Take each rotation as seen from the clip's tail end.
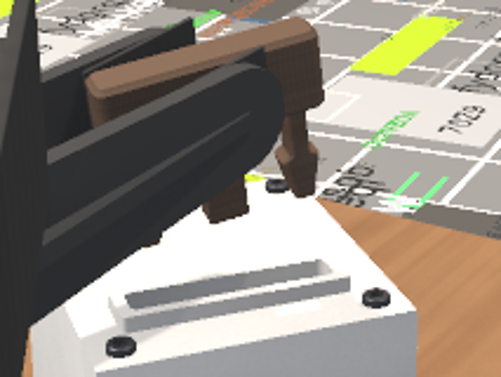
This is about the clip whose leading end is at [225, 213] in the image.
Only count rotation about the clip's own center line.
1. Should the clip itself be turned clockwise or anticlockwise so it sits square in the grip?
Anticlockwise
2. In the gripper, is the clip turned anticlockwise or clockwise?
Clockwise
